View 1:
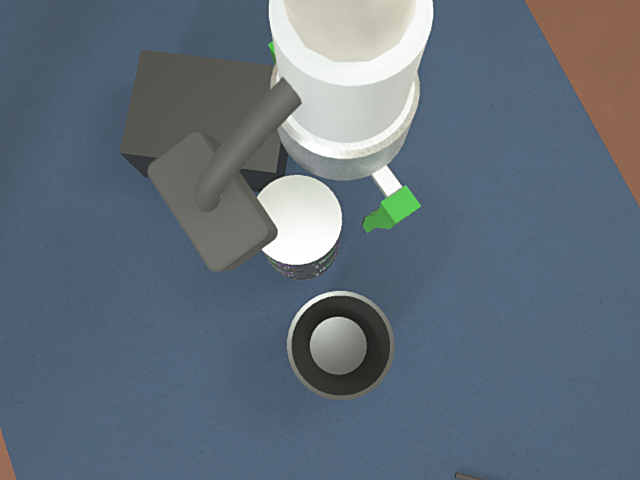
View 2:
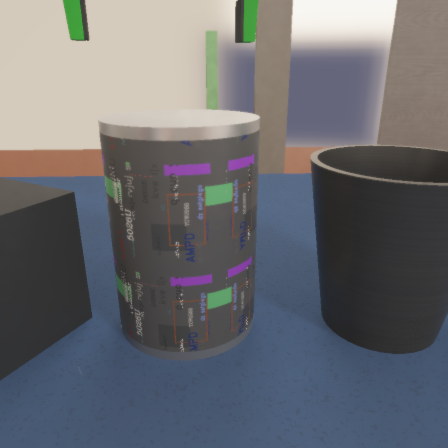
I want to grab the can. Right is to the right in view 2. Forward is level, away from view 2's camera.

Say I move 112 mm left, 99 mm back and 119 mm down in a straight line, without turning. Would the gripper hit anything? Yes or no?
Yes
